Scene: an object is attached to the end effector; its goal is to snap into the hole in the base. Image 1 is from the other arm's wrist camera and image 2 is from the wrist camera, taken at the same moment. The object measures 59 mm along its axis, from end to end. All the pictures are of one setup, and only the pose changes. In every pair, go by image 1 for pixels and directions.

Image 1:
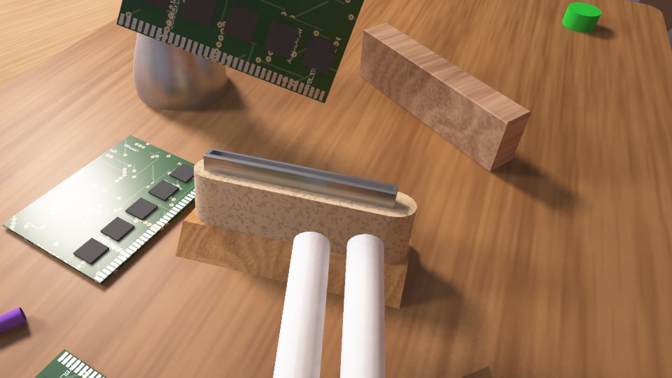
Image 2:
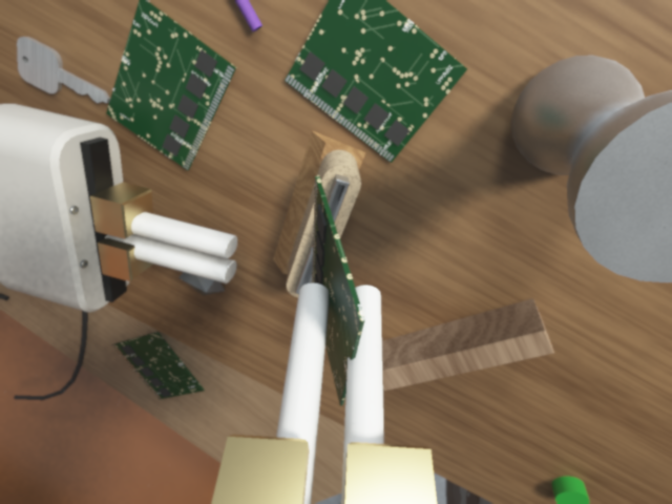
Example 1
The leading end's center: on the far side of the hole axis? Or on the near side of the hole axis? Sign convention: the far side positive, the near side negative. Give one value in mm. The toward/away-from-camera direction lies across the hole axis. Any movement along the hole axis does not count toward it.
-2.1

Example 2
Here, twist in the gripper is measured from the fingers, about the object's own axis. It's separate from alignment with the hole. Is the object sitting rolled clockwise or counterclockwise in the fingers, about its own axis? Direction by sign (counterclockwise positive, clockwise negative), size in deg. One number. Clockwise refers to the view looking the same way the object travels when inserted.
-4

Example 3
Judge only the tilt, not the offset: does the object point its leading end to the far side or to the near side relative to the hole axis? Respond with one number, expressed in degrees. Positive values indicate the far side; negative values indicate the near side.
-12

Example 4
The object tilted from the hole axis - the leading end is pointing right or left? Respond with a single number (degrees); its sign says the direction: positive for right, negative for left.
-17

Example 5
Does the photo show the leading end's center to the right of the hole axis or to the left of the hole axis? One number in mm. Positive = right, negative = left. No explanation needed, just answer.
-28.4
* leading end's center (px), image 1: [226, 65]
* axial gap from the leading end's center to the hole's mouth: 39.8 mm

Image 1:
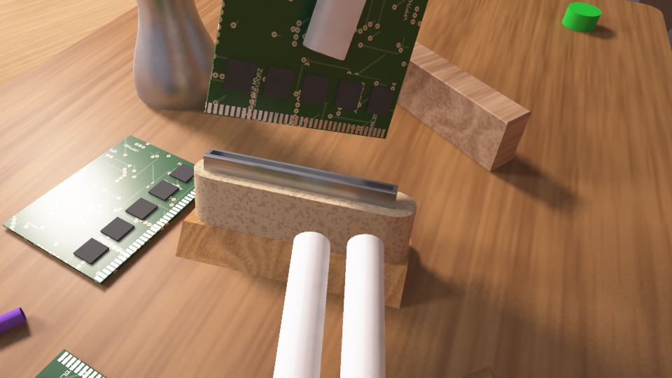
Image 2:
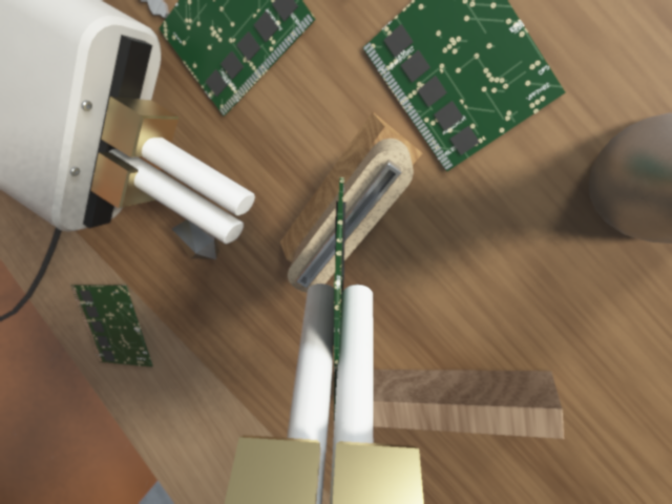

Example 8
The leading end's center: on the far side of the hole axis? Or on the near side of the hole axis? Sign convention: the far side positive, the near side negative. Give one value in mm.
0.1

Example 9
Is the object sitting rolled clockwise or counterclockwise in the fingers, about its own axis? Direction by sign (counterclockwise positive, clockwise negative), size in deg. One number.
0

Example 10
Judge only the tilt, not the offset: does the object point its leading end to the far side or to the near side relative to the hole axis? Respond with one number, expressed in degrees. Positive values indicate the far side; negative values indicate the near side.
-7

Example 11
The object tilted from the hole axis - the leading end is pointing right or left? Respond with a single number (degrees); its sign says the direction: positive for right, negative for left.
-9

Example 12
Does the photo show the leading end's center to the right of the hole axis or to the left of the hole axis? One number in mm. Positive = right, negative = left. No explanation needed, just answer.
-0.2
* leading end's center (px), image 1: [302, 126]
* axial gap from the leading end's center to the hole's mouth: 18.3 mm

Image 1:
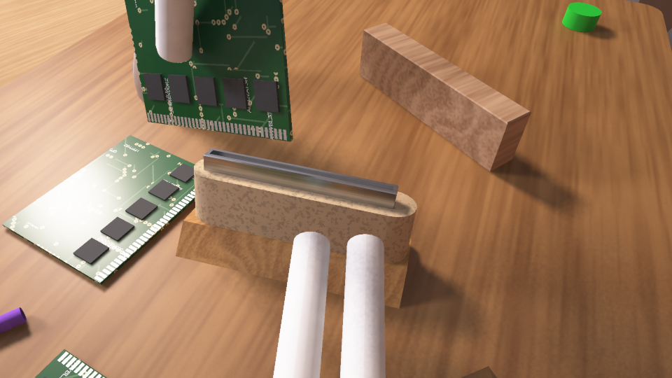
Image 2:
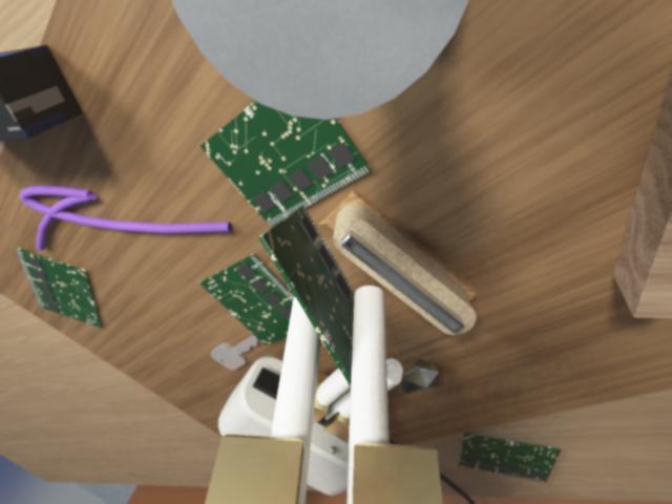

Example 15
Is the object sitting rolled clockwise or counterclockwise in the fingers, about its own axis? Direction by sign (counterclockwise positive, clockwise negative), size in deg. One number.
31

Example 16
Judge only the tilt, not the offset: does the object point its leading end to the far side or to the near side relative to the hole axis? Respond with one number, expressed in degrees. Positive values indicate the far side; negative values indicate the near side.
-9

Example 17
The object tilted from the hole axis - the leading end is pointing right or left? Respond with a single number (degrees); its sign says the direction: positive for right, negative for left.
8

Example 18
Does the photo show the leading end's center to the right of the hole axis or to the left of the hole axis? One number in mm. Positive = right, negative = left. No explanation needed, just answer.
-33.4
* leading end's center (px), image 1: [213, 130]
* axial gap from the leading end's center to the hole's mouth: 13.8 mm
